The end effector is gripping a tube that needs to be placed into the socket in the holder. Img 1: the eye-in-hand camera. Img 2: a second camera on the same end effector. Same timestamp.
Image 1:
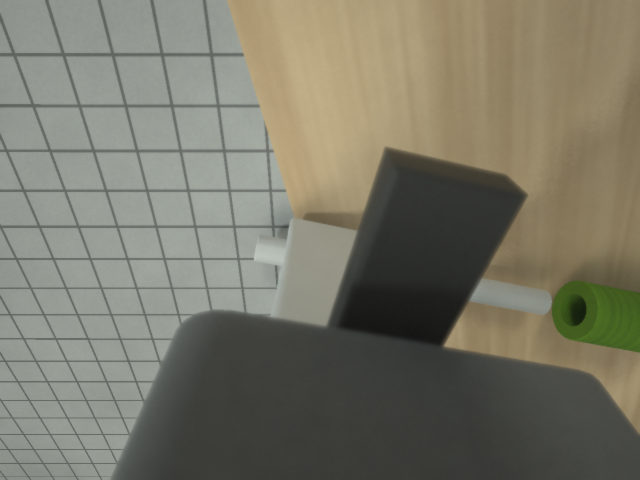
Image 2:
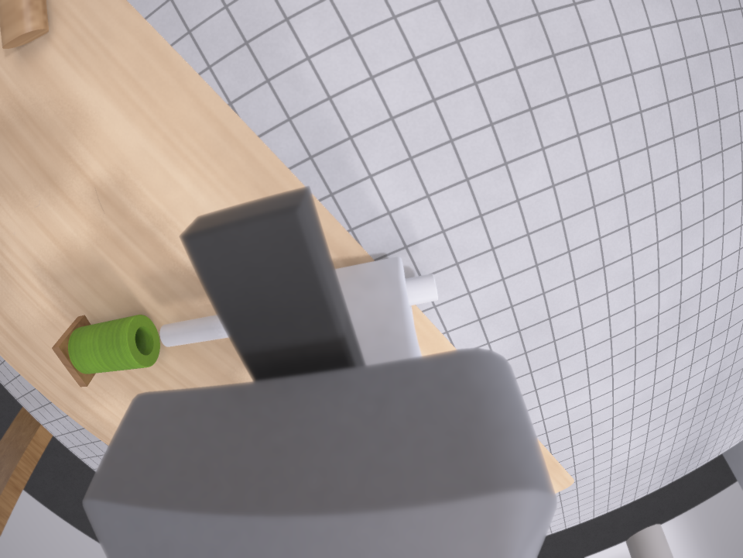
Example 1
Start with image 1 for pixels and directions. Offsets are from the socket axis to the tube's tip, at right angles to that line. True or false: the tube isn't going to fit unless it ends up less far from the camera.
True
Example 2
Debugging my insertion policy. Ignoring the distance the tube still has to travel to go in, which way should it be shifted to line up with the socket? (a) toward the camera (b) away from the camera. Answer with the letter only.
a
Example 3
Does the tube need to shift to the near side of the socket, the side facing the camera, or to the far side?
near
